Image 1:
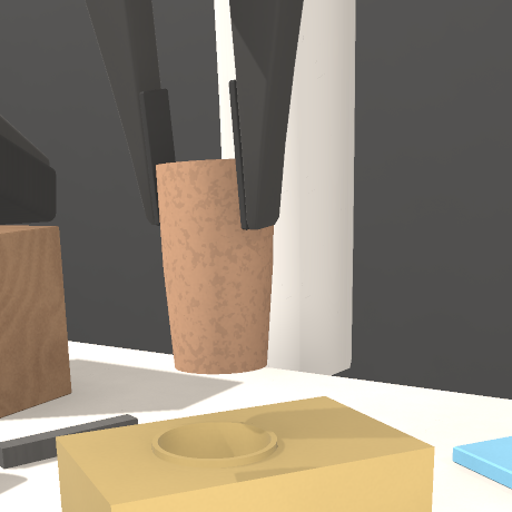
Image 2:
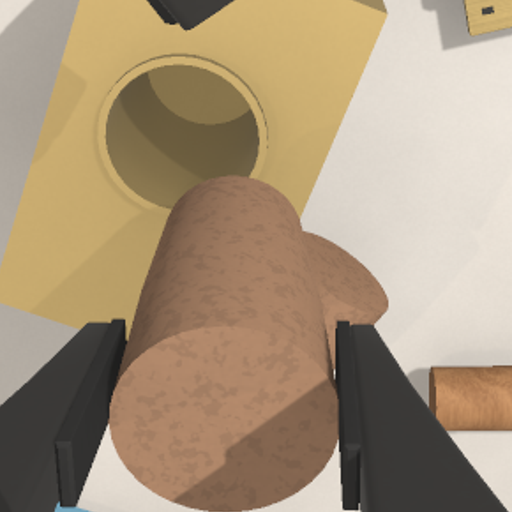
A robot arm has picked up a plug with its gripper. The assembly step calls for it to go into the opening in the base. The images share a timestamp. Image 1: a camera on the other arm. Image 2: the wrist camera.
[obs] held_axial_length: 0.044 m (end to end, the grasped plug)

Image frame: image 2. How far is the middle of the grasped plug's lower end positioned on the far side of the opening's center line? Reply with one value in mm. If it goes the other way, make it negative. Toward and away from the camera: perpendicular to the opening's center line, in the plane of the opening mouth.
8.6
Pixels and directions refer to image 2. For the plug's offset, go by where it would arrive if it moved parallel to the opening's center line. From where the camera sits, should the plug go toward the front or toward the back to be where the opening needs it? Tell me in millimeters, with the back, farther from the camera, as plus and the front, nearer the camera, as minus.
-8.6 mm
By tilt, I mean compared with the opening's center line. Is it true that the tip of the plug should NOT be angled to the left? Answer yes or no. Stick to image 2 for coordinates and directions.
yes
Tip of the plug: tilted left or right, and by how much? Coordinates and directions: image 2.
Left by 3°
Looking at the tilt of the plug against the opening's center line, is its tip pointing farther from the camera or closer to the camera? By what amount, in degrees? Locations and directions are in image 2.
2° closer
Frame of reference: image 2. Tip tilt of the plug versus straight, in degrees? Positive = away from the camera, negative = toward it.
-2°
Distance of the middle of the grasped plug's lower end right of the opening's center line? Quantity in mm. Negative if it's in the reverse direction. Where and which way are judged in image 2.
11.1
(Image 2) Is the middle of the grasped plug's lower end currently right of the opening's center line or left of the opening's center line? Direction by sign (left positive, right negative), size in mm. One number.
-11.1
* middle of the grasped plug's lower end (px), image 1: (220, 365)
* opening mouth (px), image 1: (214, 439)
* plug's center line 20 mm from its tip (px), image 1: (218, 275)
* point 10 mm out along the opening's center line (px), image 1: (212, 394)
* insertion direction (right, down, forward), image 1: [0.05, 0.96, 0.28]
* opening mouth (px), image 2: (182, 139)
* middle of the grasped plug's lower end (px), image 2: (233, 238)
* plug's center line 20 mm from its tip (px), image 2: (230, 309)
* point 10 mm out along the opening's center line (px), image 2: (174, 162)
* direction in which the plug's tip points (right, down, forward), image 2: [-0.03, -0.45, 0.89]
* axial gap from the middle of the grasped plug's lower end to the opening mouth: 12.7 mm
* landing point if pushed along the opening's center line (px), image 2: (239, 205)
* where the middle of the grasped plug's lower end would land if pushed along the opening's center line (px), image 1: (222, 419)
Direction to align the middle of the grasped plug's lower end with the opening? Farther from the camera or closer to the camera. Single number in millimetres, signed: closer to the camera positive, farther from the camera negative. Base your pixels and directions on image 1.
13.9
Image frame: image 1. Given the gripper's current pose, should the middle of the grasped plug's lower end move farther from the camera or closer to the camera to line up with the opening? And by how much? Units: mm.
13.9 mm closer
